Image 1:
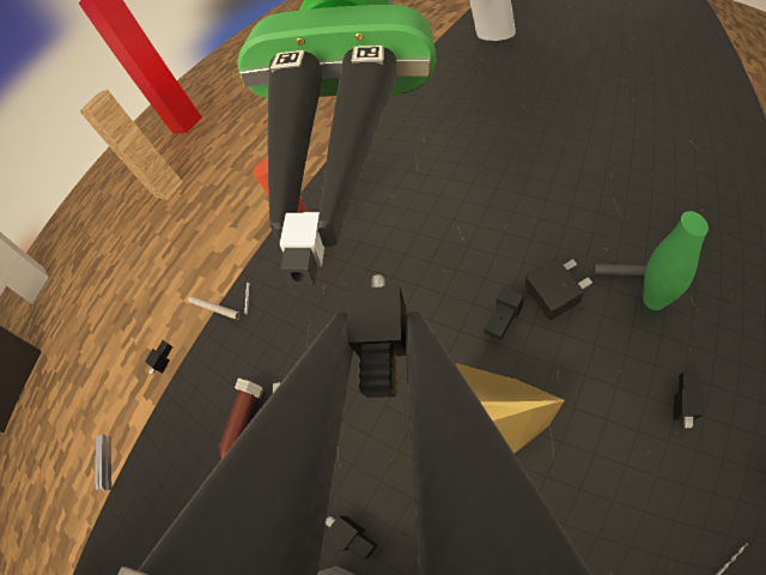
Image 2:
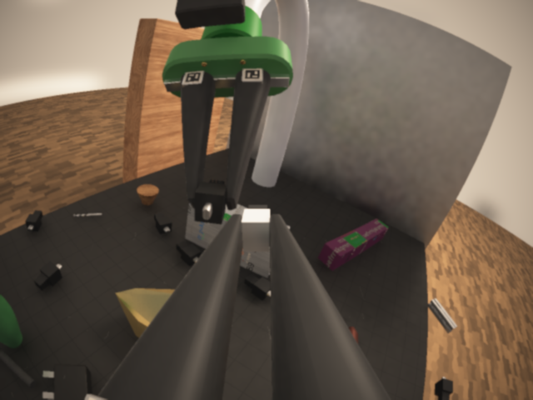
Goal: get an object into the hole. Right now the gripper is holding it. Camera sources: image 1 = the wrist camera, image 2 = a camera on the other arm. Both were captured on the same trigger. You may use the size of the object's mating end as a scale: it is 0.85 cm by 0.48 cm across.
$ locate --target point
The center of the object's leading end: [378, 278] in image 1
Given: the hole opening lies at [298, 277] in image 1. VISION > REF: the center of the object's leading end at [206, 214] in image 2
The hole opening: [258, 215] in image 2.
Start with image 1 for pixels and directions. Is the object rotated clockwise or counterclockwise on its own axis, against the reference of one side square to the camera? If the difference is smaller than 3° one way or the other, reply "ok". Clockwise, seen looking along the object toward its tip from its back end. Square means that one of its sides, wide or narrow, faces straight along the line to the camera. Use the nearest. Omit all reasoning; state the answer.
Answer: Counterclockwise
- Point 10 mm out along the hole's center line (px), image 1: [295, 301]
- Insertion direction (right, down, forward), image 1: [0.04, -0.91, 0.42]
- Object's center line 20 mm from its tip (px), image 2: [211, 201]

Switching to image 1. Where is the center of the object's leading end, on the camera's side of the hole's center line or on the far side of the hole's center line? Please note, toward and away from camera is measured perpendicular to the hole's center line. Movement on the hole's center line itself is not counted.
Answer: Camera's side

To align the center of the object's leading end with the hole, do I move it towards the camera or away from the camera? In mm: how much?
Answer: 5.7 mm away

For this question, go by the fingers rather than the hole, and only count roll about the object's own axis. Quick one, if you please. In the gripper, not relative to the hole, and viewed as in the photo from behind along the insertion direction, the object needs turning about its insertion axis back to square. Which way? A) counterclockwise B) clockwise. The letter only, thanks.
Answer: B
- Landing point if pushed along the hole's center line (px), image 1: [378, 278]

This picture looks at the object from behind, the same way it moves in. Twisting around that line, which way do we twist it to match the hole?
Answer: Clockwise.

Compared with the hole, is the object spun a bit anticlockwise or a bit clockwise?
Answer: anticlockwise
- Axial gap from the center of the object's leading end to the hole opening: 0.2 mm

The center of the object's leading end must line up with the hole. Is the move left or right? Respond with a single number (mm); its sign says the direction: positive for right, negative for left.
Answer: -30.3

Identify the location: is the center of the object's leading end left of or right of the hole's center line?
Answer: Right
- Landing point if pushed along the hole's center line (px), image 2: [205, 214]

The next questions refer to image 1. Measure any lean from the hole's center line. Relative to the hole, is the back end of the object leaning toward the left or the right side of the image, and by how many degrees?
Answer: Toward the right side, 2 degrees
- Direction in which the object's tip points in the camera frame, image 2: [0.02, 0.39, -0.92]

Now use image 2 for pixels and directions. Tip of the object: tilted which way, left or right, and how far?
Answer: 2° to the right

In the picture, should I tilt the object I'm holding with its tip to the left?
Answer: Yes
